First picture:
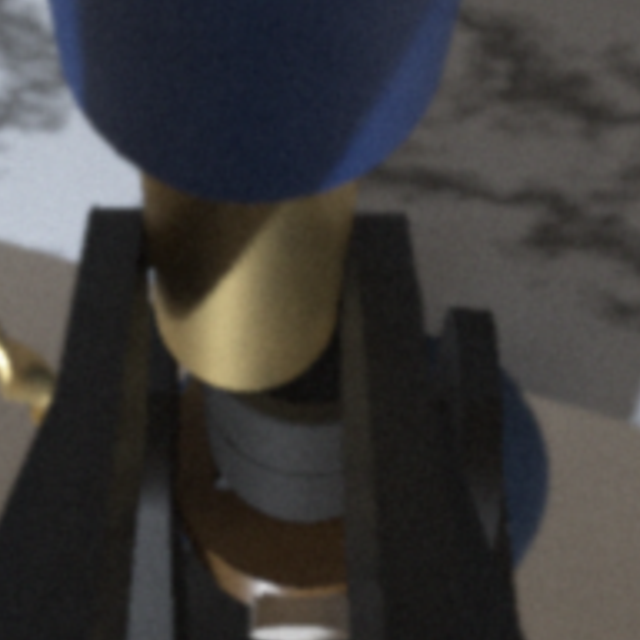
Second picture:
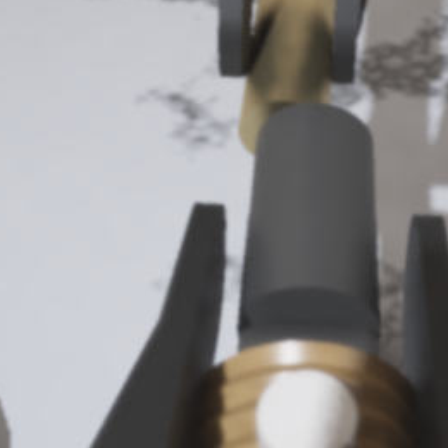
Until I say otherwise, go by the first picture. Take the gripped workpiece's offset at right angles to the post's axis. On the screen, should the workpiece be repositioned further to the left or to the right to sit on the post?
It should be repositioned further to the left.
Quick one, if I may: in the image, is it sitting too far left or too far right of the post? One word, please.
right
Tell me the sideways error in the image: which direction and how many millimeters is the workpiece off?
Right, 5.1 mm
